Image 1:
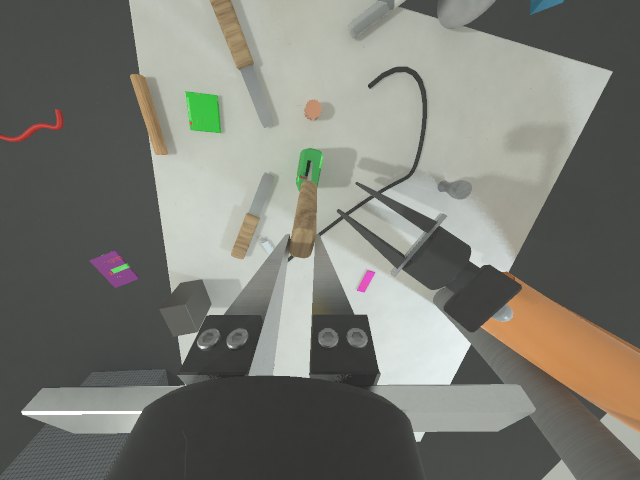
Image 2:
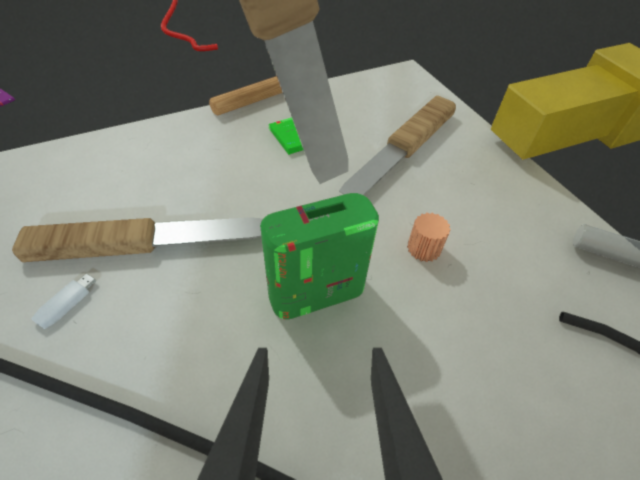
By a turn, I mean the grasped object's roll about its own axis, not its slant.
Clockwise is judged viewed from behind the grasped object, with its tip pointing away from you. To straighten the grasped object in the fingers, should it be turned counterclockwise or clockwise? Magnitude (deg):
15 deg counterclockwise
